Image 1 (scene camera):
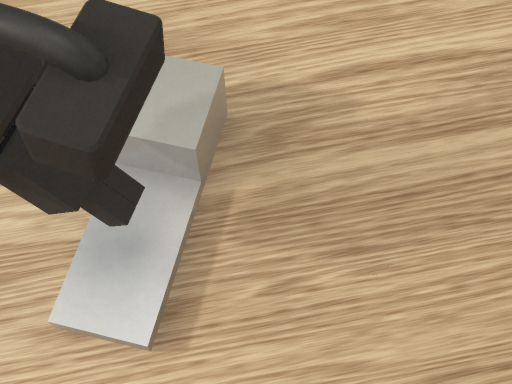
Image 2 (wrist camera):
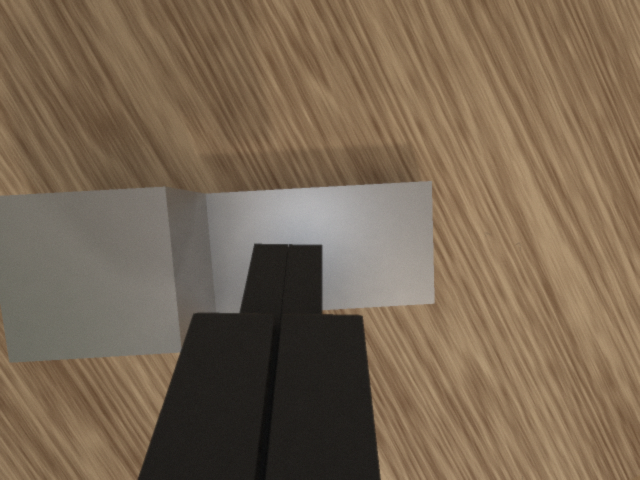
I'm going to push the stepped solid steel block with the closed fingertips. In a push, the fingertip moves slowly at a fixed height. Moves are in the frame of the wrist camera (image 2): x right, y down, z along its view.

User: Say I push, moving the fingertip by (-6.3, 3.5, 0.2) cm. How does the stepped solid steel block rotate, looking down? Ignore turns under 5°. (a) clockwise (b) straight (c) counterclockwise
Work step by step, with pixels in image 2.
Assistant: The push goes from (289, 259) to (130, 347).
In image 2, it goes mostly left.
The center of mass is at (191, 259). Projected to the push's height, it's at (168, 267).
The push's line passes below the center of mass.
Pushing left, below the center of mass, turns it clockwise.
Answer: a

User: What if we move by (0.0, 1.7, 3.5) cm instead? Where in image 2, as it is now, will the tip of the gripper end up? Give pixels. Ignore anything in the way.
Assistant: (296, 288)

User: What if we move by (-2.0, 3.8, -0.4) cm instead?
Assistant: (235, 360)

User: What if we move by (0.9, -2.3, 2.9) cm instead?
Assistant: (315, 206)

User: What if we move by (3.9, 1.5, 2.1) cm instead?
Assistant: (379, 289)

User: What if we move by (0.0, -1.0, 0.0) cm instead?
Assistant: (289, 233)

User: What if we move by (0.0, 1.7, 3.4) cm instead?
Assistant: (296, 289)
